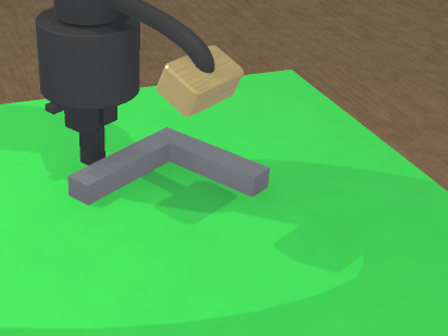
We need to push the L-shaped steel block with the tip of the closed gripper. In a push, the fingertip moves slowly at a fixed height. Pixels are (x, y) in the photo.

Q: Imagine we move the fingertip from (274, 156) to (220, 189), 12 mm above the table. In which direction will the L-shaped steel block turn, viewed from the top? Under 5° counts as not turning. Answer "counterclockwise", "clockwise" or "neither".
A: clockwise
